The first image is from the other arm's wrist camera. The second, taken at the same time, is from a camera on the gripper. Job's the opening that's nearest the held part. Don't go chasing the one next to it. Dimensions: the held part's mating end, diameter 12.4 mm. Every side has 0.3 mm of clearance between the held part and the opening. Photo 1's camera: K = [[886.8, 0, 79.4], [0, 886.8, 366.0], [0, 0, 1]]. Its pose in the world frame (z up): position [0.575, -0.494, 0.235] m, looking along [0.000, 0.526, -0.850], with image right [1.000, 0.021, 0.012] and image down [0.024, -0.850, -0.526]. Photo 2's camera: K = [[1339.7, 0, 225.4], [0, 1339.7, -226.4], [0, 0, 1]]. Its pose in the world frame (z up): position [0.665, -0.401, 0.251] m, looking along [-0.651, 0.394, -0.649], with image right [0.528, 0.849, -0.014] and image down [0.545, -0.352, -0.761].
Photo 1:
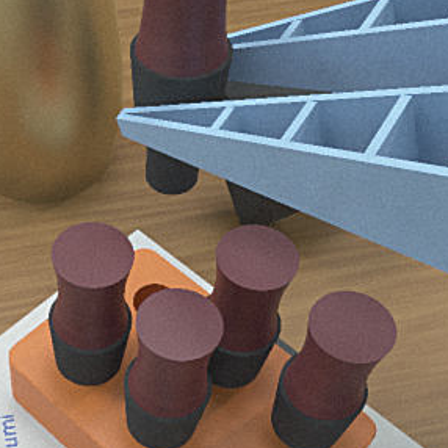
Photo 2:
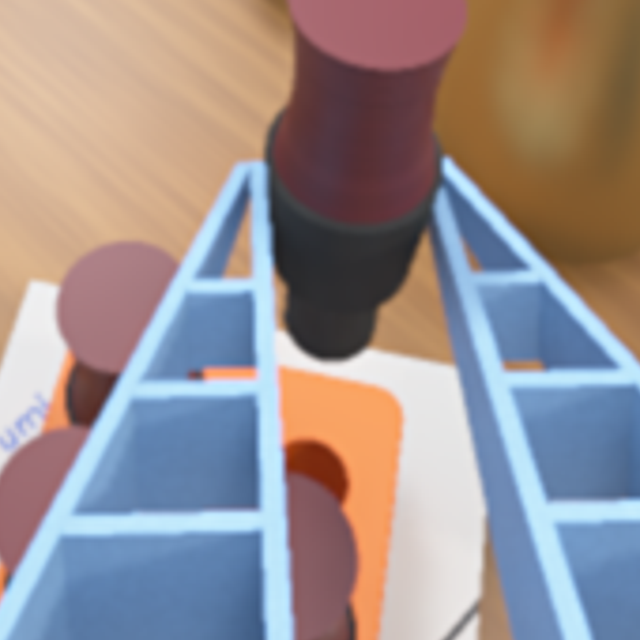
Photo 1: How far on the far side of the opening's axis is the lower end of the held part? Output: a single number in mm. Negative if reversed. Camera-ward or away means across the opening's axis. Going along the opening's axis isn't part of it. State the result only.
2.1
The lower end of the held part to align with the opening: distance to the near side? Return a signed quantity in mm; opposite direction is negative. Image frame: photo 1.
2.1
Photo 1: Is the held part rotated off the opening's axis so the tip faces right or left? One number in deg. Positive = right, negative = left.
3
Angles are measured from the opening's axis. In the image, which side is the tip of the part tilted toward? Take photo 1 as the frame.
Right
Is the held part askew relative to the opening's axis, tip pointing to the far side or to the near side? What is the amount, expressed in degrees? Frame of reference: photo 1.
Near side, 5°
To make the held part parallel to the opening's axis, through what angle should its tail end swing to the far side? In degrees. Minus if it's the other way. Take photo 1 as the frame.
-5
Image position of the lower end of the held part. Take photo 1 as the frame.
(171, 178)
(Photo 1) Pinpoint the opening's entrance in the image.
(155, 302)
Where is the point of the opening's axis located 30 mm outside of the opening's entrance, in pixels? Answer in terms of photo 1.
(165, 232)
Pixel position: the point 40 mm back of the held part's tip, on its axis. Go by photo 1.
(183, 25)
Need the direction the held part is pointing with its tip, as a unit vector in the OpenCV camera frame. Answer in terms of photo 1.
[0.02, 0.60, 0.80]
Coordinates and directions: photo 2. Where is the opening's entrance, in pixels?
(307, 481)
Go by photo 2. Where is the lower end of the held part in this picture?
(328, 322)
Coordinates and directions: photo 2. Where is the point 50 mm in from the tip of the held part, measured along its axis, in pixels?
(367, 65)
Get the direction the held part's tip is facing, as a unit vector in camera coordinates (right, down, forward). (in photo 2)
[-0.04, 0.81, 0.59]
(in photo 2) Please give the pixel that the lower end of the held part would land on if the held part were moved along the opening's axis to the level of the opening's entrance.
(318, 471)
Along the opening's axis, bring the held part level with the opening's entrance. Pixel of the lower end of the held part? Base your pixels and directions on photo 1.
(154, 295)
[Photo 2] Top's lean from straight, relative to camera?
5° away from the camera.
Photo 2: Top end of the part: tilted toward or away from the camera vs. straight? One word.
away
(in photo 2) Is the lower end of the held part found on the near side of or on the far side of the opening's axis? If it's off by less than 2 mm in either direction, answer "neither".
neither
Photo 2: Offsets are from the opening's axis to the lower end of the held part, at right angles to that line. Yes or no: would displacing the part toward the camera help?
Yes
